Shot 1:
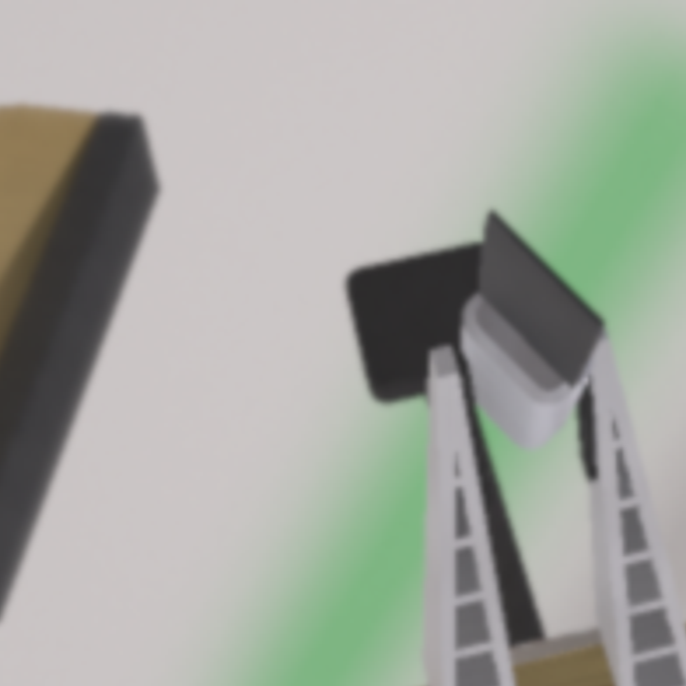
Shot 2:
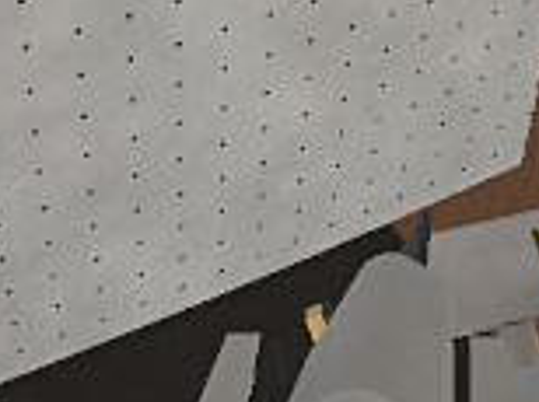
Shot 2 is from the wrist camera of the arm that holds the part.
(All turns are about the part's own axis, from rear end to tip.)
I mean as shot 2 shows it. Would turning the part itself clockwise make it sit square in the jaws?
no

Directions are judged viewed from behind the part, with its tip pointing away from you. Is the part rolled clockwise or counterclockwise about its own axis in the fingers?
clockwise

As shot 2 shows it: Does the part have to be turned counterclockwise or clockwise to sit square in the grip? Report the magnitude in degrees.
31 deg counterclockwise
